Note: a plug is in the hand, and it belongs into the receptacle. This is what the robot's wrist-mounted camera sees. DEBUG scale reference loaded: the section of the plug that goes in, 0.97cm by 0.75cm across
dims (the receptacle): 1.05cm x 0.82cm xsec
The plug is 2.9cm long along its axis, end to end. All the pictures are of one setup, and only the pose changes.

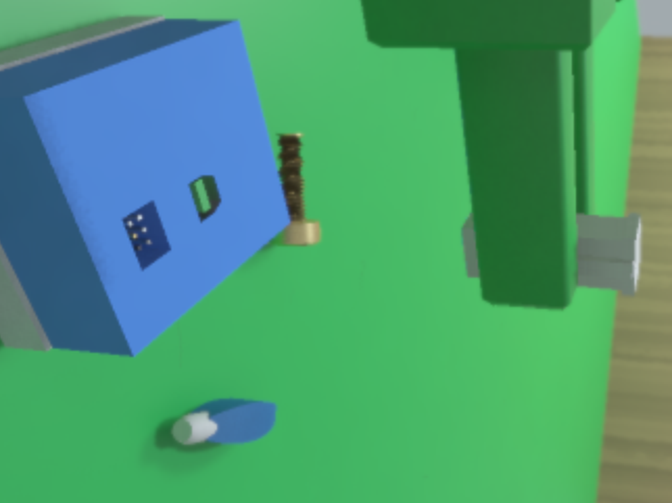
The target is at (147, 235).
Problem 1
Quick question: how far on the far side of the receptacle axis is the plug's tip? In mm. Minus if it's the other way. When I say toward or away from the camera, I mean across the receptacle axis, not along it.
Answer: 3.6
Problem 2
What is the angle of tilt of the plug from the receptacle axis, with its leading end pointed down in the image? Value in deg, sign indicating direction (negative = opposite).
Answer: -1
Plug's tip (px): (469, 241)
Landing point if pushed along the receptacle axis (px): (162, 220)

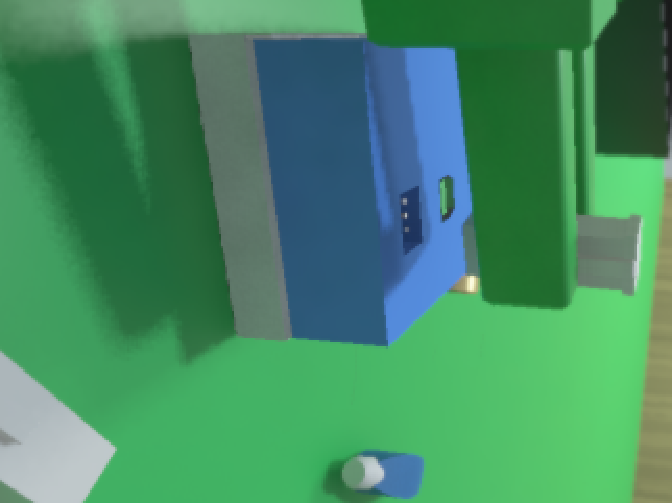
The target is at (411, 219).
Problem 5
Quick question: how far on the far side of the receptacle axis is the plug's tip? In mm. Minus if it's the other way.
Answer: 2.9
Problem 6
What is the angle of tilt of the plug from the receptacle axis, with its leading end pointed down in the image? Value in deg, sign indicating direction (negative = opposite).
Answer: -1
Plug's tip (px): (469, 240)
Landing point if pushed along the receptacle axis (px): (417, 237)

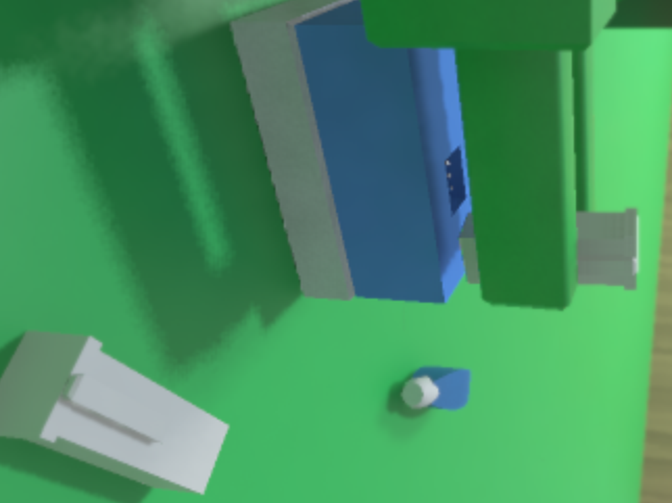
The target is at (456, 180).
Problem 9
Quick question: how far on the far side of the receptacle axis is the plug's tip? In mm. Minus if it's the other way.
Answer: -5.5
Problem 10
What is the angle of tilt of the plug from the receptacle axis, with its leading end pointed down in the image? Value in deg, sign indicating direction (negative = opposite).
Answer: 3
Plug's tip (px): (466, 247)
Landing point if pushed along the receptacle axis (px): (442, 246)

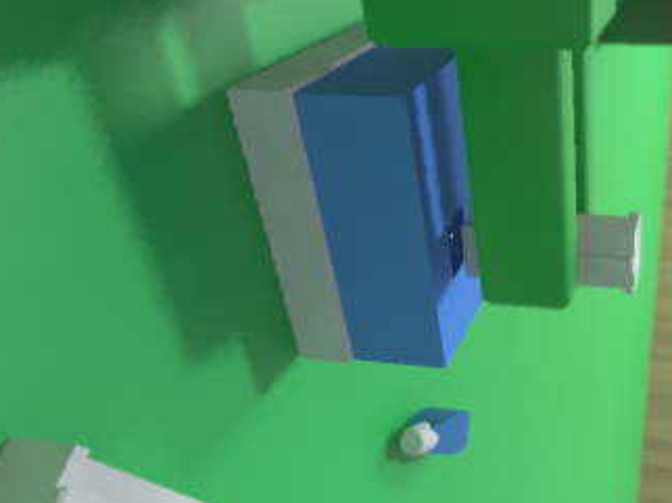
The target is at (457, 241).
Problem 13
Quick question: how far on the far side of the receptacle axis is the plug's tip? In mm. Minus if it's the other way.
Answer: 0.0
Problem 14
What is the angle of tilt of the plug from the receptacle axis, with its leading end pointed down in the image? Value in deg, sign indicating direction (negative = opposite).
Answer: 0
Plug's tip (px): (469, 242)
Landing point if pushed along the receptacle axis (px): (457, 241)

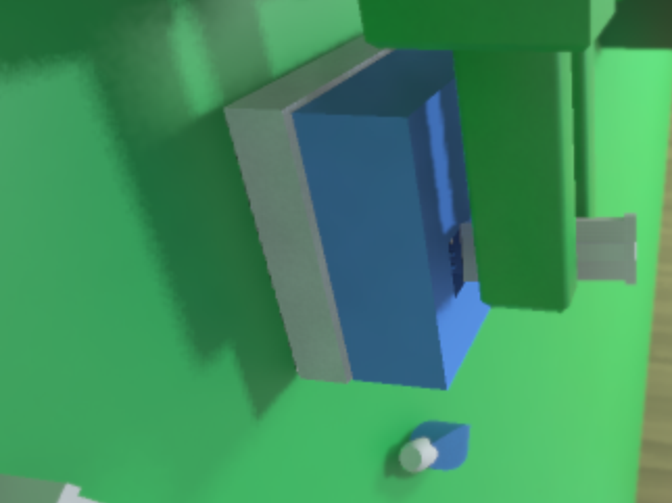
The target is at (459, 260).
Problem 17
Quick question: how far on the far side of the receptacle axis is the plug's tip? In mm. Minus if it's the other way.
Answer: 0.4
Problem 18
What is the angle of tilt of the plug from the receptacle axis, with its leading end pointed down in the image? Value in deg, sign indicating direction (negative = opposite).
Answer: 5
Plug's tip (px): (465, 249)
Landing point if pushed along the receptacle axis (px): (461, 249)

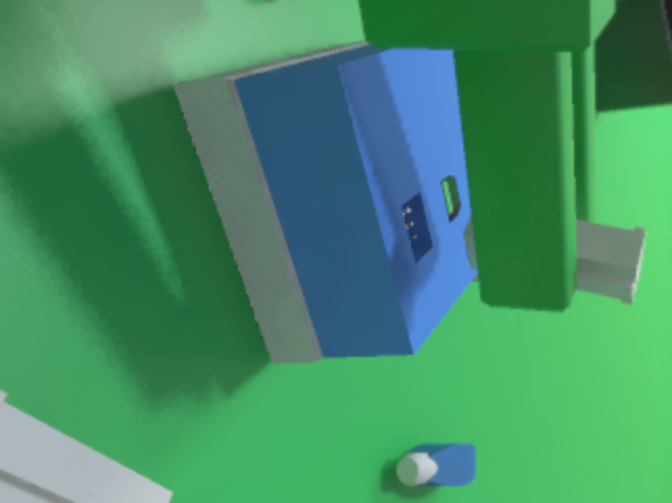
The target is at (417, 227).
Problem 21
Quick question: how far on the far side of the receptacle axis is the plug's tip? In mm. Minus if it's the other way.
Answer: 0.5
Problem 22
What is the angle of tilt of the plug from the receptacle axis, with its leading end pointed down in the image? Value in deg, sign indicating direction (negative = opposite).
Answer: -15
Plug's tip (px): (472, 234)
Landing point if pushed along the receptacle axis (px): (420, 238)

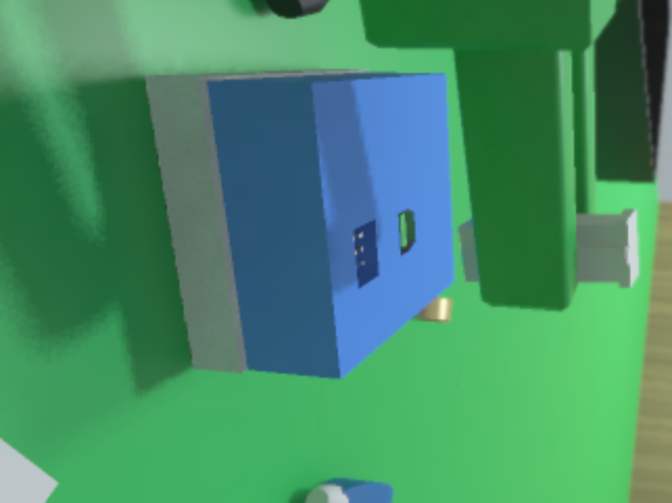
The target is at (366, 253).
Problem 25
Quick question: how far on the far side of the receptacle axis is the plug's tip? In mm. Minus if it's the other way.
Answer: 3.4
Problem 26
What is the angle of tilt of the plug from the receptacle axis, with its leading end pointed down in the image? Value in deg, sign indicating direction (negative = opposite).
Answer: 3
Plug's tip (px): (468, 248)
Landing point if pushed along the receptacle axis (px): (376, 242)
